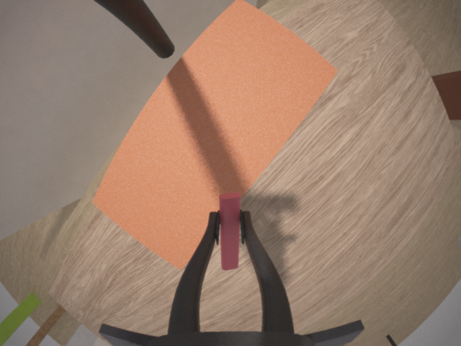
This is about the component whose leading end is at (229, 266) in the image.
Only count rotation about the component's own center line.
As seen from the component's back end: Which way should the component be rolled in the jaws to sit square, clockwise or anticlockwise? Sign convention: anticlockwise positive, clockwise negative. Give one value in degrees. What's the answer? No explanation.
-14
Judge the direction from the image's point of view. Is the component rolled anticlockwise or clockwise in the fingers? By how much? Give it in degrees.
14 degrees anticlockwise
